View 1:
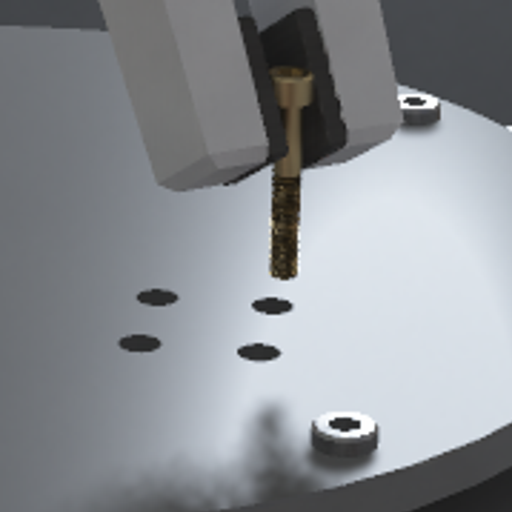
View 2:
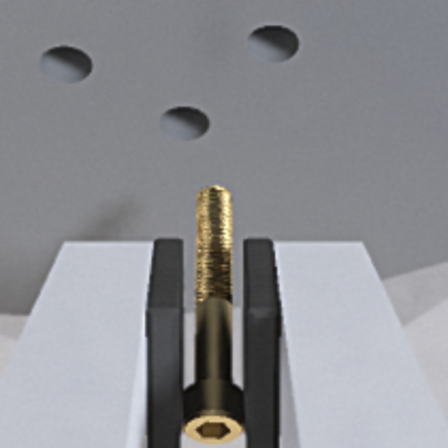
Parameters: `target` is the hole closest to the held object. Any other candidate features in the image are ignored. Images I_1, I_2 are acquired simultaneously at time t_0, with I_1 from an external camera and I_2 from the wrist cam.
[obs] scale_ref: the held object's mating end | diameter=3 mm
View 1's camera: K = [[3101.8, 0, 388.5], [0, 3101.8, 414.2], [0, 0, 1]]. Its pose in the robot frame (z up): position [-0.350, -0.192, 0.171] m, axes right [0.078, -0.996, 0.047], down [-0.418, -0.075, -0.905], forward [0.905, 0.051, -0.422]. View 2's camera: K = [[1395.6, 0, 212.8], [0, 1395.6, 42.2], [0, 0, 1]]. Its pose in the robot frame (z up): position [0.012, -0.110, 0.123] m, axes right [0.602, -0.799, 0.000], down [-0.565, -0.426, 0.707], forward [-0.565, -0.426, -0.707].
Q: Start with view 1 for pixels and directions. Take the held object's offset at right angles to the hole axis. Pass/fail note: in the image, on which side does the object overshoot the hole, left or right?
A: Right
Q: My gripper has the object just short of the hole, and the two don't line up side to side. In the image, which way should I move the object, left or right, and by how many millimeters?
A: Left, 2.2 mm
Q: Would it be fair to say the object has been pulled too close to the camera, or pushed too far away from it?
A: pushed
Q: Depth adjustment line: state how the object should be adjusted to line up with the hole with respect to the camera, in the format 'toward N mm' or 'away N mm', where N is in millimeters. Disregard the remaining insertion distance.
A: toward 1.4 mm
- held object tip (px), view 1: (283, 274)
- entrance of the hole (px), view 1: (259, 352)
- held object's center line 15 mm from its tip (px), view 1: (288, 134)
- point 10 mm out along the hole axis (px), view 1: (262, 261)
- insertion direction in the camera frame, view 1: [-0.05, 0.91, 0.42]
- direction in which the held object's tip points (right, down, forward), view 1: [-0.04, 0.90, 0.43]
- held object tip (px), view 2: (214, 196)
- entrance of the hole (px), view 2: (184, 123)
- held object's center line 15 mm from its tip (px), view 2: (213, 352)
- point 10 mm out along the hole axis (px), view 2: (182, 214)
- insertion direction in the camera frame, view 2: [0.00, -0.71, 0.71]
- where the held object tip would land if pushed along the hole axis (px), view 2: (214, 123)
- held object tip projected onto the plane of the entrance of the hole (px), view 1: (280, 347)
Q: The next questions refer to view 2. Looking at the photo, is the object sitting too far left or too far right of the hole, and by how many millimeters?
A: Too far right, 2.6 mm
